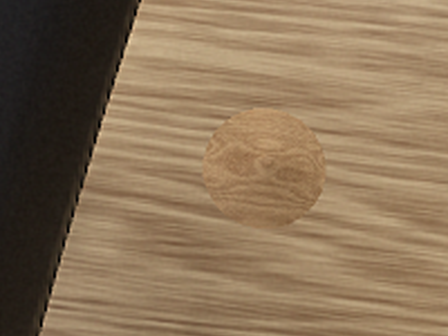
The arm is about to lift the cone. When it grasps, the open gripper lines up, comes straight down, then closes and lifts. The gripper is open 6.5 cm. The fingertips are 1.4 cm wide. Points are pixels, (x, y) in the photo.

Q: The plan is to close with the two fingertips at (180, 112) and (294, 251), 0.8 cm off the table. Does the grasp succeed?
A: No
